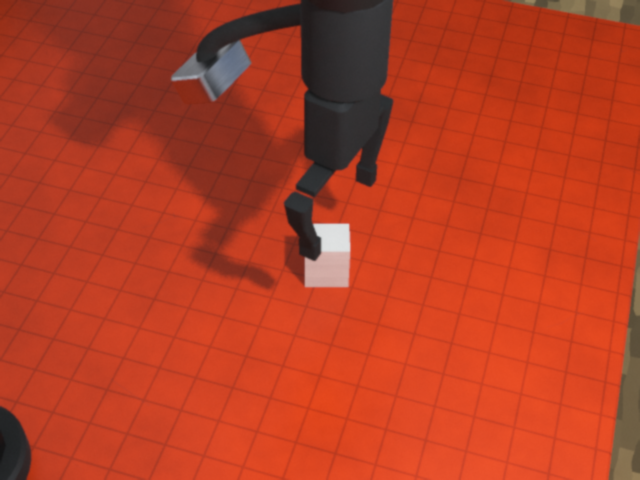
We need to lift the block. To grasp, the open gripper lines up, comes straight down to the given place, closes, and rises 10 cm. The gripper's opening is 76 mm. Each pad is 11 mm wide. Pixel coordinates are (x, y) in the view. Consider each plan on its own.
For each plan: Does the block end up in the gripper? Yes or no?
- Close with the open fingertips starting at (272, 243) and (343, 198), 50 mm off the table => No
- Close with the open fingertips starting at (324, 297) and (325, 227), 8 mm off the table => Yes
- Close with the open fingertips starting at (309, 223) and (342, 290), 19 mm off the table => Yes
